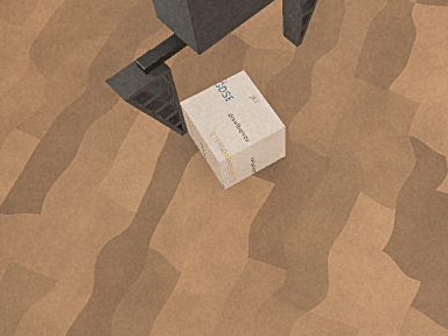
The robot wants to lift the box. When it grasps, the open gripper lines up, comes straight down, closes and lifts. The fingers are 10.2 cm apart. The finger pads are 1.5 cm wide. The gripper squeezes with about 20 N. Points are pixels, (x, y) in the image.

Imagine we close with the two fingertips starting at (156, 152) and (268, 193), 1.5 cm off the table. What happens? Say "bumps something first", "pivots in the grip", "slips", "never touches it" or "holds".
slips
